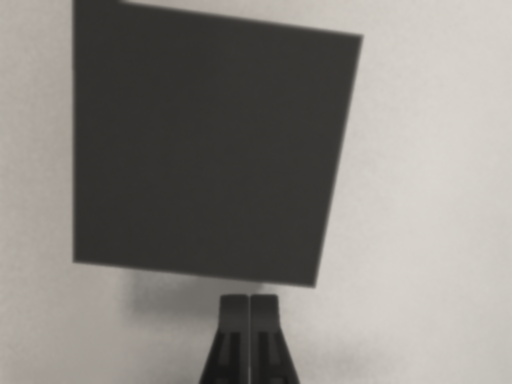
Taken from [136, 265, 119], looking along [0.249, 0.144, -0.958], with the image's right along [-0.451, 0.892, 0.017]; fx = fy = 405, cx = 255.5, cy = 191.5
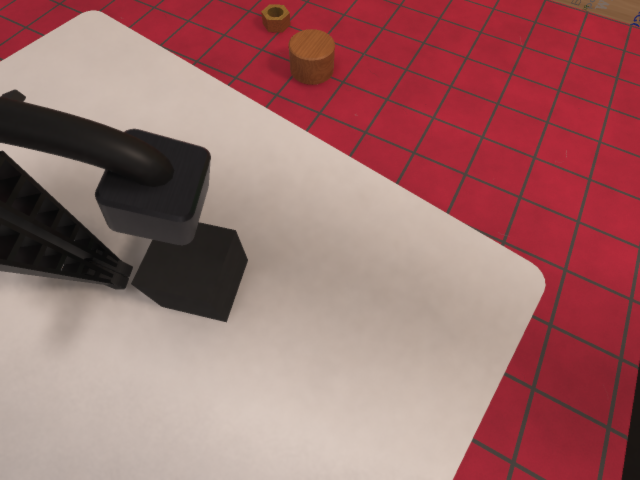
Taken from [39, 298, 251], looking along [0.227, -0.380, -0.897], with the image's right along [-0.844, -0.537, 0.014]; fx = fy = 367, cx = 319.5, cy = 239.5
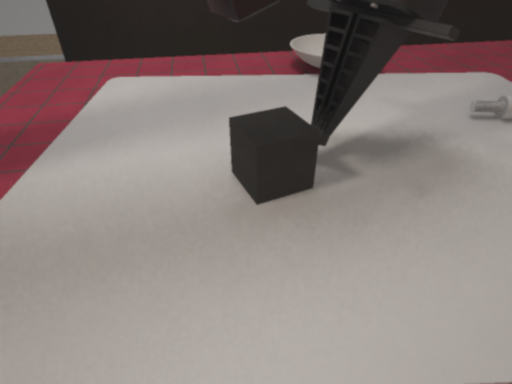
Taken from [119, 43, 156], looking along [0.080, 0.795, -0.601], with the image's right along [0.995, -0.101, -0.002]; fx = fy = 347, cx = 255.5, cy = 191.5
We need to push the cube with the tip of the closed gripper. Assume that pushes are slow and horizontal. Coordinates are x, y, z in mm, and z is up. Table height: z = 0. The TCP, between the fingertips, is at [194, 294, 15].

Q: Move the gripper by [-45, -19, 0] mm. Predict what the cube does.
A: It slides, and turns counterclockwise by about 20° (seen from above).
